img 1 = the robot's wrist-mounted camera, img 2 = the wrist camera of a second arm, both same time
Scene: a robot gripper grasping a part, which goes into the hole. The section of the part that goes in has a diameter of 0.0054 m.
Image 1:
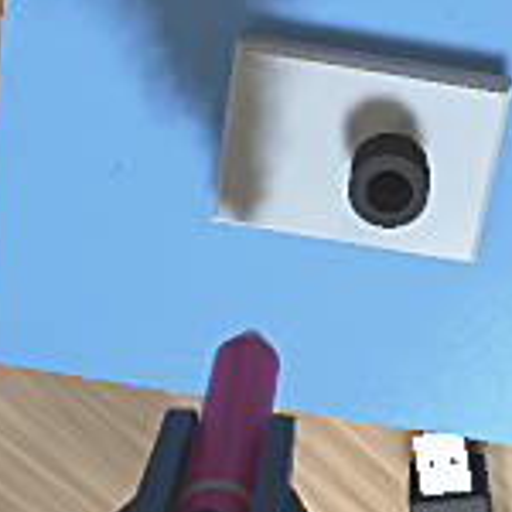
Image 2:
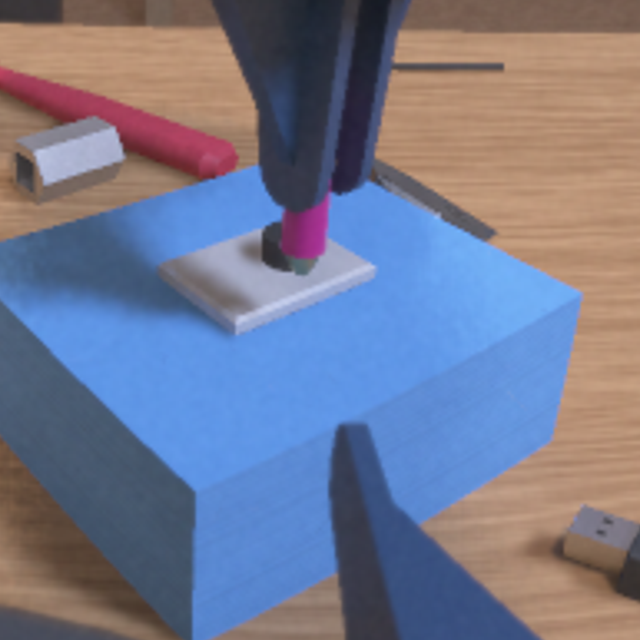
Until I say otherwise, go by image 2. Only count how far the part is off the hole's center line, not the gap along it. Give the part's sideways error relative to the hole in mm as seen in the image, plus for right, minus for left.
+2.9 mm

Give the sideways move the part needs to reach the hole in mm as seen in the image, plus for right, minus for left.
-2.9 mm

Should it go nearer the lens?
No

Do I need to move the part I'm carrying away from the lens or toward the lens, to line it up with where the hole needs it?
I need to move it away from the lens.

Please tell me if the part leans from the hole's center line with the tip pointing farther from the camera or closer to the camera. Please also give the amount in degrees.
closer, 1.6°

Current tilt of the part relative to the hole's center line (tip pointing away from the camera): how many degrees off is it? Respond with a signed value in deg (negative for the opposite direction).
-1.6
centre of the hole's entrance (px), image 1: (388, 192)
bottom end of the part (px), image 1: (251, 338)
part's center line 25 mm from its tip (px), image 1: (219, 500)
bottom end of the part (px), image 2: (301, 272)
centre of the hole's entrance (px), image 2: (287, 232)
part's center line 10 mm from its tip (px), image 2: (305, 219)
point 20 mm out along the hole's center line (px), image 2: (293, 136)
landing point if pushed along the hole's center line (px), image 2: (299, 297)
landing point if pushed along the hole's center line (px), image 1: (257, 311)

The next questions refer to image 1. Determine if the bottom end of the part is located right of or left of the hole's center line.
left
